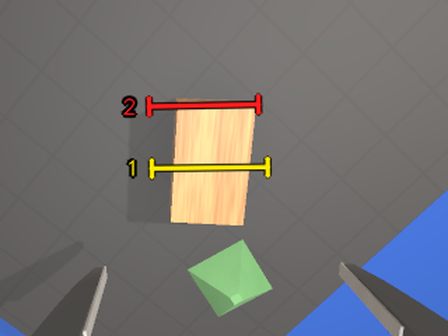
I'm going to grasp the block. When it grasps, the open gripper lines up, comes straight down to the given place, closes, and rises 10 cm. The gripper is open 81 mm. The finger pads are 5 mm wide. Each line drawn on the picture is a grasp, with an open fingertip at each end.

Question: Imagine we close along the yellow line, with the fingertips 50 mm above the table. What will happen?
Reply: It's held firmly, and lifts cleanly.
